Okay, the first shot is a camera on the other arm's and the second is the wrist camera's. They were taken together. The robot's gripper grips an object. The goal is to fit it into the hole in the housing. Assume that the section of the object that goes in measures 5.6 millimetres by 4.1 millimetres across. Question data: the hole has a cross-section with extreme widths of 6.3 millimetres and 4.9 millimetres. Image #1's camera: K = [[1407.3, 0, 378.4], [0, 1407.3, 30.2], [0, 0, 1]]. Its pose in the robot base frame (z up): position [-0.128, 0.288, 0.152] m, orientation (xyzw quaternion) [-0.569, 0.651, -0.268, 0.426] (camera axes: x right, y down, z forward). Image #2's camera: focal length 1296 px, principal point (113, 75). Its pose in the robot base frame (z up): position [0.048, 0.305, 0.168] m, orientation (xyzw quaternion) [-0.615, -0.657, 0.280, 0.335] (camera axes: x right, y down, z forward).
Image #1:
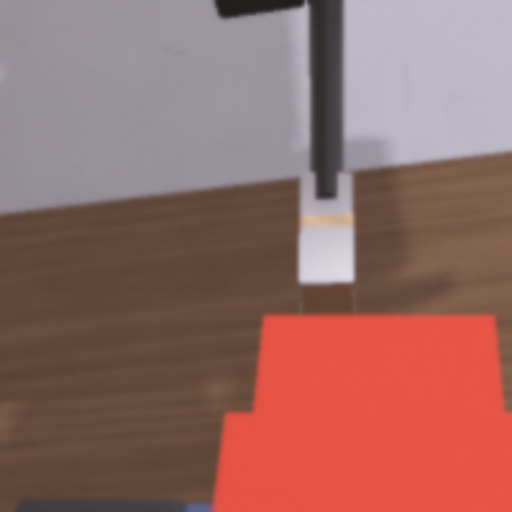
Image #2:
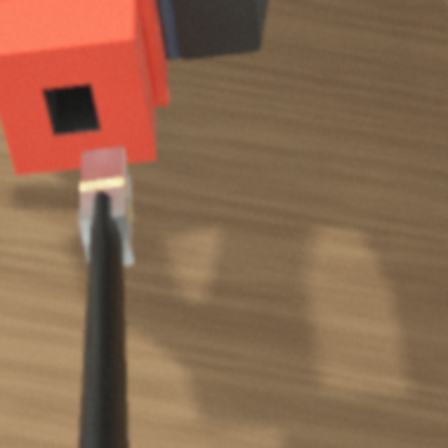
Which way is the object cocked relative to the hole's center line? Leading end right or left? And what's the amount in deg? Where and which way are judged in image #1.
Right, 2°
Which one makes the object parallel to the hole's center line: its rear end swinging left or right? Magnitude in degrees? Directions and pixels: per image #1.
Right, 2°
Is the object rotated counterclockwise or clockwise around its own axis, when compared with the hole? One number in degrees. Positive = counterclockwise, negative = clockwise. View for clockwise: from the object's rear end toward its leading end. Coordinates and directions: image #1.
0
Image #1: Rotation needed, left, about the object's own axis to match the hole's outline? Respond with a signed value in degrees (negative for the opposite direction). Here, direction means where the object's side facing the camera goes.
0
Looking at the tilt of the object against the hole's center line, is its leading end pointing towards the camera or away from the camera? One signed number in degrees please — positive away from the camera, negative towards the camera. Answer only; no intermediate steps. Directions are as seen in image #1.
10
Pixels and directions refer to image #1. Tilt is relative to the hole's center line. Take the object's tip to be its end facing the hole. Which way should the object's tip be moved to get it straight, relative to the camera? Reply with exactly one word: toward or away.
toward
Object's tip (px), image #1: (327, 305)
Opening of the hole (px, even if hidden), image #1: (378, 408)
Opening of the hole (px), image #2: (72, 110)
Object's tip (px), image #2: (107, 171)
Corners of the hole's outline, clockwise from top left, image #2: (43, 90), (90, 84), (99, 129), (54, 134)
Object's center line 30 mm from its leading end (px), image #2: (105, 386)
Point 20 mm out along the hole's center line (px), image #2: (65, 251)
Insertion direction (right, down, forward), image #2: [0.01, -0.64, 0.77]
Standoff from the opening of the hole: 10.4 mm
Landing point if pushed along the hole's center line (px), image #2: (108, 102)
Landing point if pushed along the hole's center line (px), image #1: (322, 402)
